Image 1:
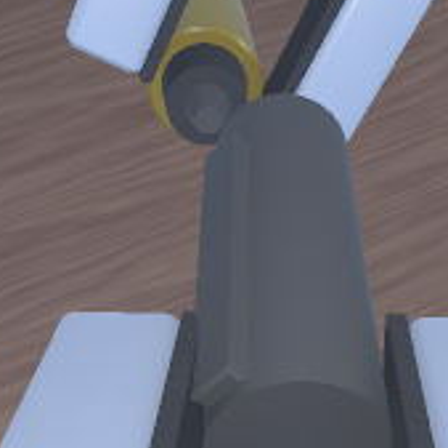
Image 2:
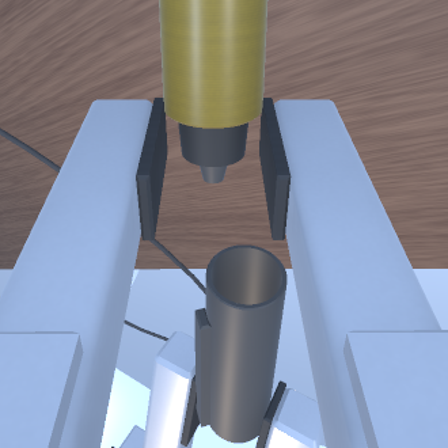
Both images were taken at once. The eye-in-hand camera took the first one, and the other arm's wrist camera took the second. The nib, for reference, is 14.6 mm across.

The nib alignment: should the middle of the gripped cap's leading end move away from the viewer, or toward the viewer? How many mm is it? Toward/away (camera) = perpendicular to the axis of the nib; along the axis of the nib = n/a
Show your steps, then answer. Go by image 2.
Image 2: leading end at (246, 274), nib at (213, 178)
Image 1: leading end at (282, 153), nib at (208, 120)
Let g be the gap along the axis, d the offset away from image 2's camera, and s the offset to the right in image 2
s ≈ 7.5 mm
In image 2 it looks 20.8 mm out along the axis: 0.86 g - 0.51 d + 0.02 s = 20.8
In image 1 it looks 5.3 mm out along the axis: 0.34 g + 0.83 d + 0.45 s = 5.3
Solving: g = 20.4 mm, d = -6.0 mm
Answer: Away, 6.0 mm

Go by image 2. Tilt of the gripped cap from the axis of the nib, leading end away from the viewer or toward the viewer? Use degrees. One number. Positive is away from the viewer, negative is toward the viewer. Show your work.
Leading end at (246, 274)
50 mm back along its center line: (237, 398)
If it were straight, that would be at (241, 425)
The difference has a component of 26.4 px away from the viewer
At about 3.57 px/mm, that's 26.4 / 3.57 = 7.4 mm
Its back end leans asin(7.4 / 50) = 9° that way, so its leading end points toward the viewer
Answer: -9

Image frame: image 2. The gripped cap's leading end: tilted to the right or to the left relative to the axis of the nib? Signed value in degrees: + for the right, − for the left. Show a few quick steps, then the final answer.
Leading end at (246, 274)
50 mm back along its center line: (237, 398)
If it were straight, that would be at (241, 425)
The difference has a component of 3.2 px to the left
At about 3.76 px/mm, that's 3.2 / 3.76 = 0.9 mm
Its back end leans asin(0.9 / 50) = 1° that way, so its leading end points to the right
Answer: 1
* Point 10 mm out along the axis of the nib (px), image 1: (211, 144)
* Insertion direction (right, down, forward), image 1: [-0.12, -0.56, 0.82]
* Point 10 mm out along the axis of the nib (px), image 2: (213, 217)
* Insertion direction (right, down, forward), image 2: [0.00, -0.92, -0.40]
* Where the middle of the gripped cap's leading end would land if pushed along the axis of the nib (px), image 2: (249, 194)
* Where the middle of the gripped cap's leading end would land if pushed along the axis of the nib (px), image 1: (268, 103)

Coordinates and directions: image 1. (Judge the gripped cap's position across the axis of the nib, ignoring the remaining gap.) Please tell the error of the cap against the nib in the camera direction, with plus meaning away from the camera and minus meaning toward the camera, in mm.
-0.9 mm

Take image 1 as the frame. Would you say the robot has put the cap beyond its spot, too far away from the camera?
No
